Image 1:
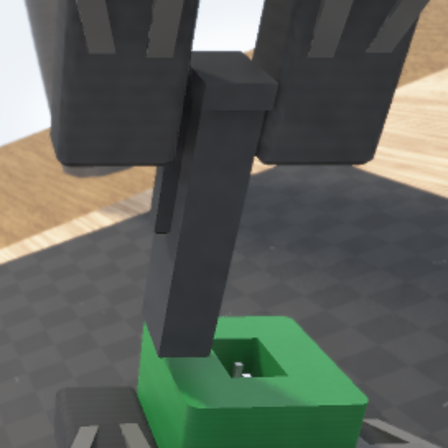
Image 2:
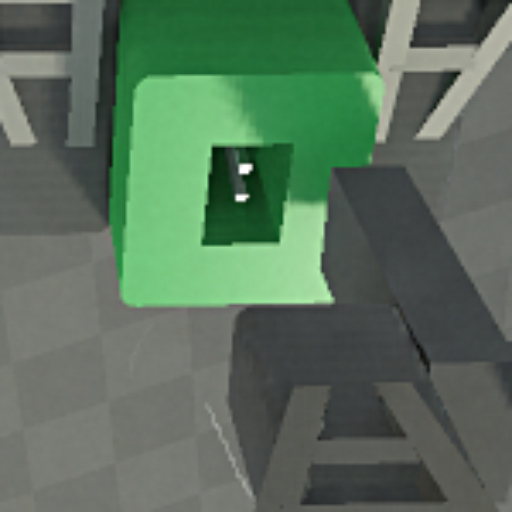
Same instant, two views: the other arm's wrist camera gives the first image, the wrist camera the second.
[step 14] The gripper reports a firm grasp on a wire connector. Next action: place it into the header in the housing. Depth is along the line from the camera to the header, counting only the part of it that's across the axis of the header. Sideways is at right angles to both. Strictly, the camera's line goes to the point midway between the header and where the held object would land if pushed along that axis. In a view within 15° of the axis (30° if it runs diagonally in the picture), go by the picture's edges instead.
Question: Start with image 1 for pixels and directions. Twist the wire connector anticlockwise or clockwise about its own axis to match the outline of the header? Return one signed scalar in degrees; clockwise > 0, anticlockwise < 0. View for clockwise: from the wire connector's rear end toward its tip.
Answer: 0
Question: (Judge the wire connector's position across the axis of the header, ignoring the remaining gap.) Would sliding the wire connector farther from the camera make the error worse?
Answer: No
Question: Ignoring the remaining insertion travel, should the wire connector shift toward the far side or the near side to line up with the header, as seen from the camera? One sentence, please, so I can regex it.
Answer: It should shift toward the far side.
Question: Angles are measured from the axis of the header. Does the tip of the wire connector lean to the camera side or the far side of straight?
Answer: It leans to the far side, by 8°.
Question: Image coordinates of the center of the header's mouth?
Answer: [244, 356]
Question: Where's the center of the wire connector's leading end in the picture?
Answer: [173, 335]
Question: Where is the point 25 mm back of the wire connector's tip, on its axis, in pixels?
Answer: [221, 79]
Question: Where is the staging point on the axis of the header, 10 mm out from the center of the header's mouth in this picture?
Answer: [260, 263]
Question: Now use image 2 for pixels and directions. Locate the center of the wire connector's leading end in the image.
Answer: [360, 216]
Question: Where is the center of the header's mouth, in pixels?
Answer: [246, 195]
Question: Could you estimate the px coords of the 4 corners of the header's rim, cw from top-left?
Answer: [211, 145], [294, 143], [279, 244], [201, 245]
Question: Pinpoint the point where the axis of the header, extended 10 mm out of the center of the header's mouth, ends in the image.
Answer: [271, 284]
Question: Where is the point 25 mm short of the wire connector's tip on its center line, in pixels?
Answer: [463, 424]
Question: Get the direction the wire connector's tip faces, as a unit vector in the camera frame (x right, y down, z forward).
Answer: [-0.03, -0.47, 0.88]
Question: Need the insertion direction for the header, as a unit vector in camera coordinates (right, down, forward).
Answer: [-0.04, -0.61, 0.80]
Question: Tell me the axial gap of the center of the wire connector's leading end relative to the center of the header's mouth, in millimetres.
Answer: 2.5 mm
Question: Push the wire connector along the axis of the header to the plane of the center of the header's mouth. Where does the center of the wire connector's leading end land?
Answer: [352, 195]
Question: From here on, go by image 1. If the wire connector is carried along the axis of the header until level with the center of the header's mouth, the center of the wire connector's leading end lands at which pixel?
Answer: [171, 357]
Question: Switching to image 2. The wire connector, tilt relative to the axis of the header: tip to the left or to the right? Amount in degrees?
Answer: left, 3 degrees
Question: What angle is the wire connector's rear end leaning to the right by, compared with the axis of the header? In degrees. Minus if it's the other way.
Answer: 3
